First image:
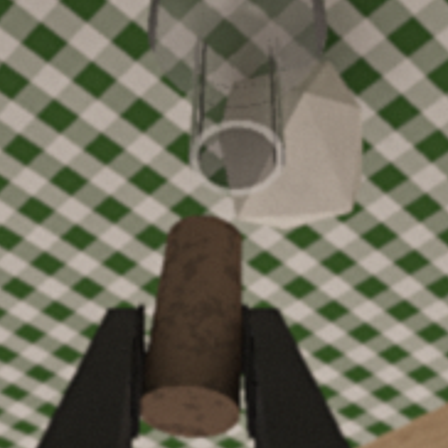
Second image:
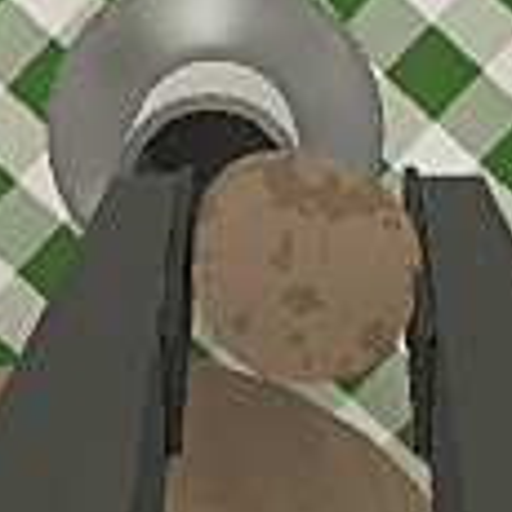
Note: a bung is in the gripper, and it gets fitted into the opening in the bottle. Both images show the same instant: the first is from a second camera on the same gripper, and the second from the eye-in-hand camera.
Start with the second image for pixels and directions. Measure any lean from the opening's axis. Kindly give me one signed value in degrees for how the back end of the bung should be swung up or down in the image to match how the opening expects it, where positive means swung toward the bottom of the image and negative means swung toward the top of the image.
+5°

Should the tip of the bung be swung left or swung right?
It should be swung right.

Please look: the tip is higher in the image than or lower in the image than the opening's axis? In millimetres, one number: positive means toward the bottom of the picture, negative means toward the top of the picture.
0
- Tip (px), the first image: (205, 240)
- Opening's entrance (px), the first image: (237, 159)
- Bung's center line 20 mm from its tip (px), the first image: (195, 346)
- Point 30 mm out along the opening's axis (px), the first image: (237, 288)
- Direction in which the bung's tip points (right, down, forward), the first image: [0.08, -0.80, 0.60]
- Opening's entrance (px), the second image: (210, 187)
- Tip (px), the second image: (273, 227)
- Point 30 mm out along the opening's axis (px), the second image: (204, 250)
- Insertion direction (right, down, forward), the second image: [-0.03, -0.14, 0.99]
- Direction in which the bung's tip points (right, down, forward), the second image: [-0.08, -0.05, 1.00]
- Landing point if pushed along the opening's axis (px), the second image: (269, 188)
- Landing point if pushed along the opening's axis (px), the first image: (207, 158)

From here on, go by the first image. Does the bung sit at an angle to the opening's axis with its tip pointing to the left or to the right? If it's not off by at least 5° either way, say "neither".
neither

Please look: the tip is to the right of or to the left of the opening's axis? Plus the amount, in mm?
Left, 5 mm

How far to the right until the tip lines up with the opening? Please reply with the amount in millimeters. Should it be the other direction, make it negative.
5
